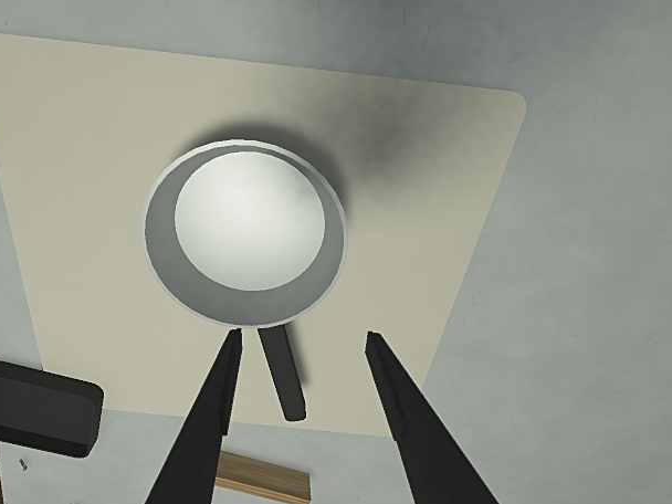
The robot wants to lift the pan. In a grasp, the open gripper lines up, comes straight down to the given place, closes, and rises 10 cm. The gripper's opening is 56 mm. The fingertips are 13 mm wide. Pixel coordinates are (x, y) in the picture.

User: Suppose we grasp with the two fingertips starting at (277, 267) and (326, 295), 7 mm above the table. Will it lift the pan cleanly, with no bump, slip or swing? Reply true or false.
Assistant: false
